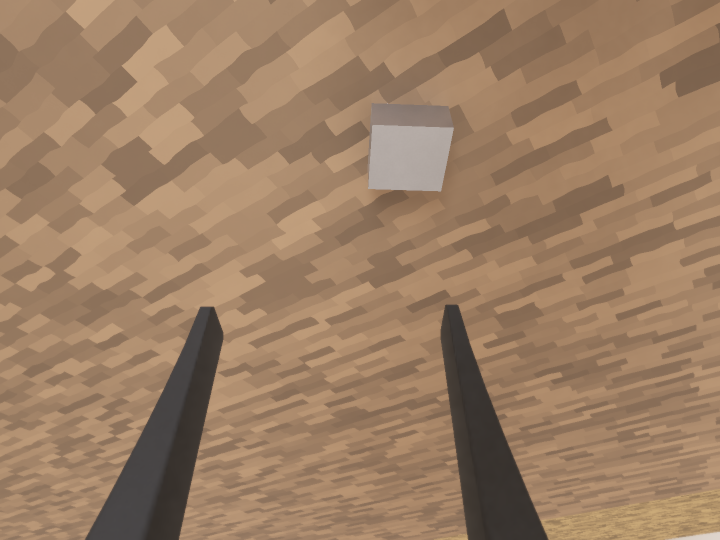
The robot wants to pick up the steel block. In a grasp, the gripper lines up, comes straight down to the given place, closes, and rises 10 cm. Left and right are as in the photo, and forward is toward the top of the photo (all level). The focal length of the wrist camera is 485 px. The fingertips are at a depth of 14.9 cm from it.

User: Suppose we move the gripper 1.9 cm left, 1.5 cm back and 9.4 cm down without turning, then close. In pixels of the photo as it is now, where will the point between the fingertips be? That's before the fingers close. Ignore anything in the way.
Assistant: (299, 177)

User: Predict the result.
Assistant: A finger hits the steel block on the way in.

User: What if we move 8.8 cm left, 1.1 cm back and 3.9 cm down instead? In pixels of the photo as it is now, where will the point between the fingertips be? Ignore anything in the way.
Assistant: (104, 256)

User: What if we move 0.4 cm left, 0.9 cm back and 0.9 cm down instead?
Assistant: (322, 314)
